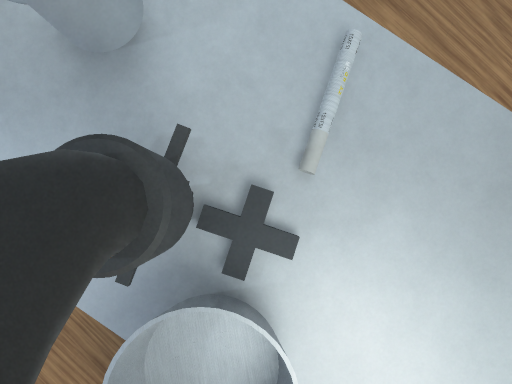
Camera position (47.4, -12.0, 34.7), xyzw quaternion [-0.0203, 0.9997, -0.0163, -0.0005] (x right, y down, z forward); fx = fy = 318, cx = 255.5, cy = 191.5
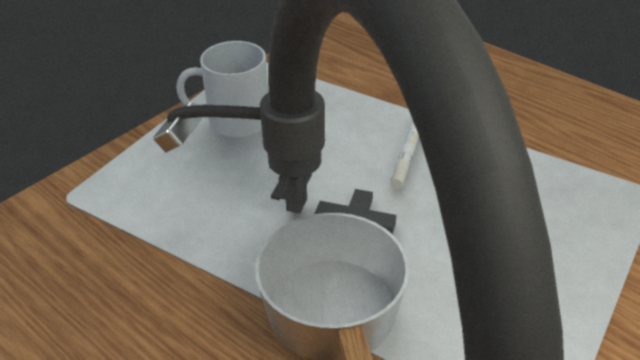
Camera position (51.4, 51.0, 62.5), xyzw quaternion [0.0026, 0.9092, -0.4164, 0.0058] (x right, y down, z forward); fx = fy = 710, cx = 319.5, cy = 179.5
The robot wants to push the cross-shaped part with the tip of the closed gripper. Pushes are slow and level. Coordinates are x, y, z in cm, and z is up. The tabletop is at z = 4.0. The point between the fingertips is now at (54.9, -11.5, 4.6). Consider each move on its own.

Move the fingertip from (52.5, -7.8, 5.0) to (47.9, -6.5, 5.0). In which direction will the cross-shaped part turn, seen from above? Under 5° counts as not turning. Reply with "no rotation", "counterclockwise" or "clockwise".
counterclockwise

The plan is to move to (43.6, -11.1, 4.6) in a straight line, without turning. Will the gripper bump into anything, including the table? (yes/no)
yes

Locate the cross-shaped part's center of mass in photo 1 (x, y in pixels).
(248, 231)

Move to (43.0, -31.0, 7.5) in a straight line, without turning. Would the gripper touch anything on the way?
No

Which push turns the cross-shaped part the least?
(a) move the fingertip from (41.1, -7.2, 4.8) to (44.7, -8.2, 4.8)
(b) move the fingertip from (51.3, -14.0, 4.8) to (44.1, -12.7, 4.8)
(a)

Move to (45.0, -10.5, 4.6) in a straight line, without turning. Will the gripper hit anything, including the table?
Yes.
